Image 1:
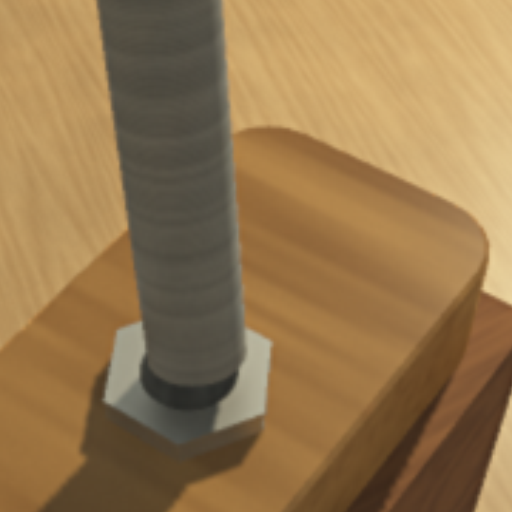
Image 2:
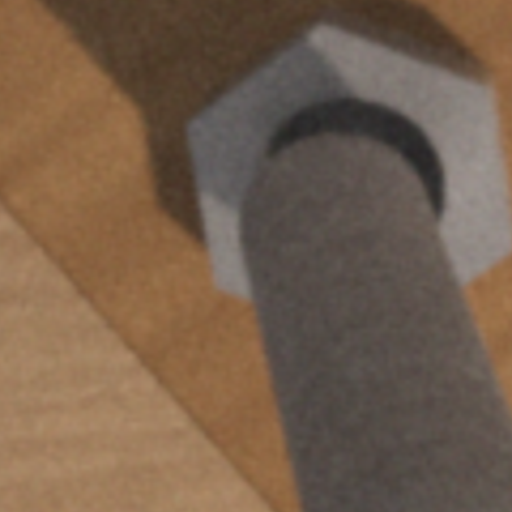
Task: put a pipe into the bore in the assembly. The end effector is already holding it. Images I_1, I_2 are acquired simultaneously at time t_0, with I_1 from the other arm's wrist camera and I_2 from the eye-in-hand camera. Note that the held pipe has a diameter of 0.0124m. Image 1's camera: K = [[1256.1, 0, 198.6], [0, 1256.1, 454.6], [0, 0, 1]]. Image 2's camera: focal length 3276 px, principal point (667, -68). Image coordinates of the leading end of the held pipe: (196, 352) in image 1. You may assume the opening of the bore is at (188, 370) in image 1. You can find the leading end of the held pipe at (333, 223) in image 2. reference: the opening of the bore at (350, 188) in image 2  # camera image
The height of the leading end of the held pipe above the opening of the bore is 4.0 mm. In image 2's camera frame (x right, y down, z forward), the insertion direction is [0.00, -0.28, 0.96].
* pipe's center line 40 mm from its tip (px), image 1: (164, 47)
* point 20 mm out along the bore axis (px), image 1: (185, 260)
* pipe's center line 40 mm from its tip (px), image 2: (416, 488)
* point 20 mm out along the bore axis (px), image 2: (319, 307)
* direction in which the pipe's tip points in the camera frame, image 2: [-0.21, -0.27, 0.94]
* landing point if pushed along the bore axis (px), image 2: (339, 201)
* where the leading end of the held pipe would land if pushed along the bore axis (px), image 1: (197, 373)
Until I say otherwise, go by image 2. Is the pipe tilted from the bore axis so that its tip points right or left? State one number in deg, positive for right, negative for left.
-11
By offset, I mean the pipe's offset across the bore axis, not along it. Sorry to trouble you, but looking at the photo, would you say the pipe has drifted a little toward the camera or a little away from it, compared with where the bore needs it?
away
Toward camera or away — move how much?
1 mm toward the camera.
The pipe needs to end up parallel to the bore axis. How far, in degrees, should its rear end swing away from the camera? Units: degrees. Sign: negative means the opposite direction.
4
